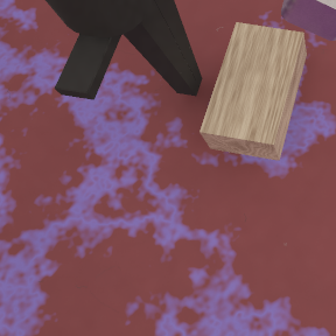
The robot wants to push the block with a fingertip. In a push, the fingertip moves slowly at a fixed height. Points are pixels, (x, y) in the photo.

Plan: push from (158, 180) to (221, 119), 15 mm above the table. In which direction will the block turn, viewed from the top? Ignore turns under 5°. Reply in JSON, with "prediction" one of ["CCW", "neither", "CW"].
{"prediction": "neither"}
